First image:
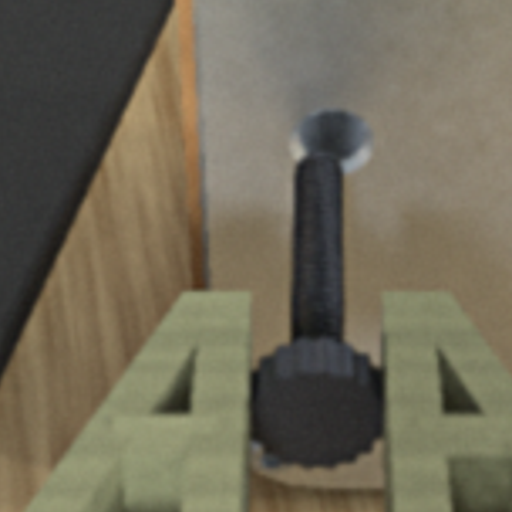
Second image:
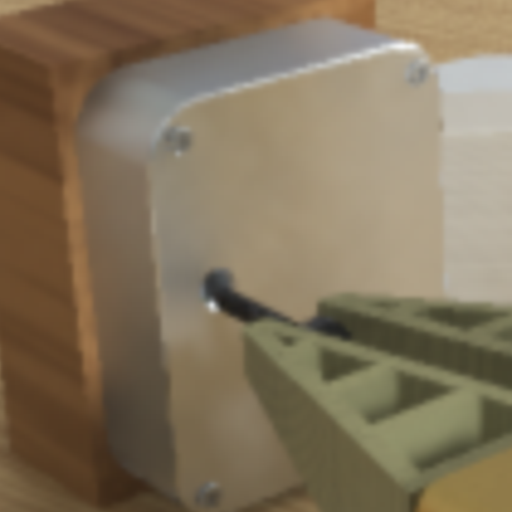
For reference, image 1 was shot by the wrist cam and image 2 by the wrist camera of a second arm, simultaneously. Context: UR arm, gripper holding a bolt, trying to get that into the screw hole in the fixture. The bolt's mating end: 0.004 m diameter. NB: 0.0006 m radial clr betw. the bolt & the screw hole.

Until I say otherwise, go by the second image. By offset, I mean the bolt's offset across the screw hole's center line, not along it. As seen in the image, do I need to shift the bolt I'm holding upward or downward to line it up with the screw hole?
upward
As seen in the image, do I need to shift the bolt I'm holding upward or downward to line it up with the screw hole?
upward
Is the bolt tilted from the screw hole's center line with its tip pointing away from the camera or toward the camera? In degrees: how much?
0°
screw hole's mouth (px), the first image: (332, 142)
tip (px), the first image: (318, 169)
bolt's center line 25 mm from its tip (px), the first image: (316, 403)
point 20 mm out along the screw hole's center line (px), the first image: (333, 316)
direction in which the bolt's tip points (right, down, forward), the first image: [0.01, -0.59, 0.80]
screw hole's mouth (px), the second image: (218, 288)
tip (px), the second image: (223, 298)
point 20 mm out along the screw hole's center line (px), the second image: (294, 327)
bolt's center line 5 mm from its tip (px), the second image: (241, 308)
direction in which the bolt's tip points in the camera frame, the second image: [-0.64, -0.34, 0.69]
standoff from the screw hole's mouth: 0.29 cm
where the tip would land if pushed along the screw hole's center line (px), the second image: (212, 292)
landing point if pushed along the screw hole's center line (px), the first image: (318, 147)
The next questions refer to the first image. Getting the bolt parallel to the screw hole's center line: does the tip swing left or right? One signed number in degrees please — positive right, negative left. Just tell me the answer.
0
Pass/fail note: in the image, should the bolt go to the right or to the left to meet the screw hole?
To the right
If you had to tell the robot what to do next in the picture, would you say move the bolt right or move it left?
I'd say move it right.
